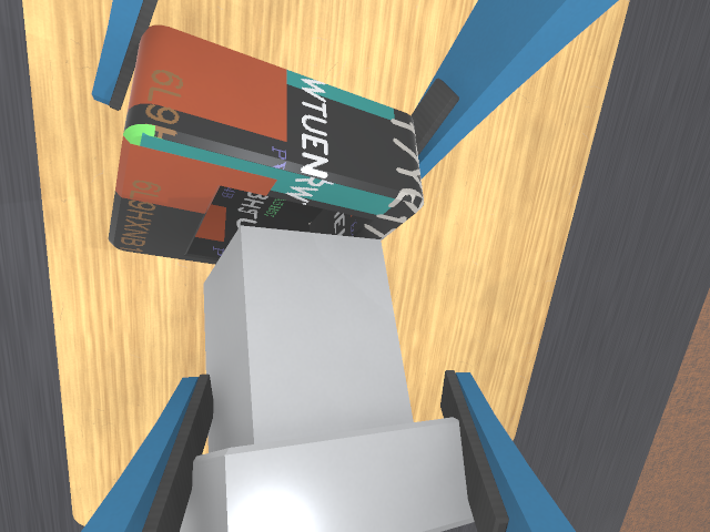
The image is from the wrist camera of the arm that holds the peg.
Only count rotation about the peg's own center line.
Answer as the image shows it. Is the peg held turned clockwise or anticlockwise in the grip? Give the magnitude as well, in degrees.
clockwise, 26°
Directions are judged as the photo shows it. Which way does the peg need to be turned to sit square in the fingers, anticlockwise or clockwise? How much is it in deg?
anticlockwise, 26°
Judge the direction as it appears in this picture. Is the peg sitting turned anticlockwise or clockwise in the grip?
clockwise
